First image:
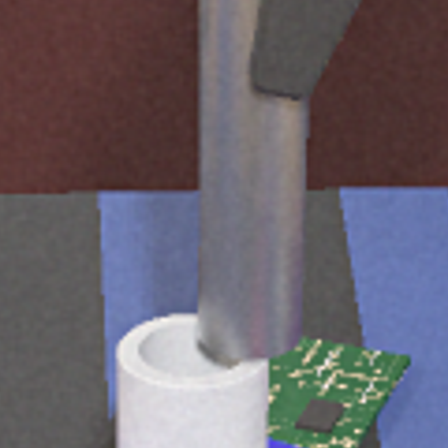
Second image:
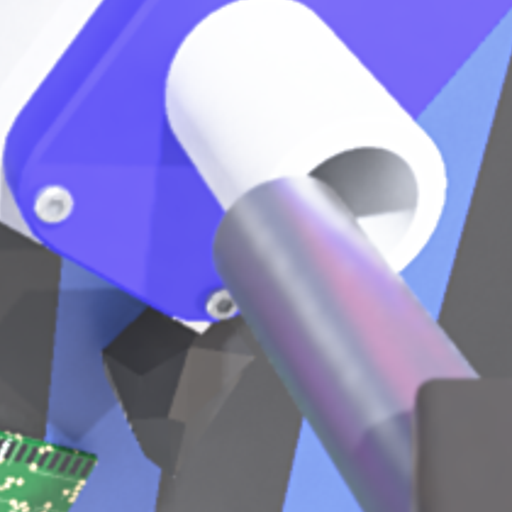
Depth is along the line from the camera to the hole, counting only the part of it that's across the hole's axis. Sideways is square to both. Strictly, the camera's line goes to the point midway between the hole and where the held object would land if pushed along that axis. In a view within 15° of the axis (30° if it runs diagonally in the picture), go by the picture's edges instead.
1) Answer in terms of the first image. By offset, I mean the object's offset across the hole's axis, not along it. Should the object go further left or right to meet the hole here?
left
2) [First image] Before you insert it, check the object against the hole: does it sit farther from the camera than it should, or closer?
Farther
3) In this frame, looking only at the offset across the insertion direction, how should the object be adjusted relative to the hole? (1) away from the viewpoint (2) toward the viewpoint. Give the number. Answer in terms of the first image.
2
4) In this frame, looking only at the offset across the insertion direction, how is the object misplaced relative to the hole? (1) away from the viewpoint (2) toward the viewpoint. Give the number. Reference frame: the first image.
1
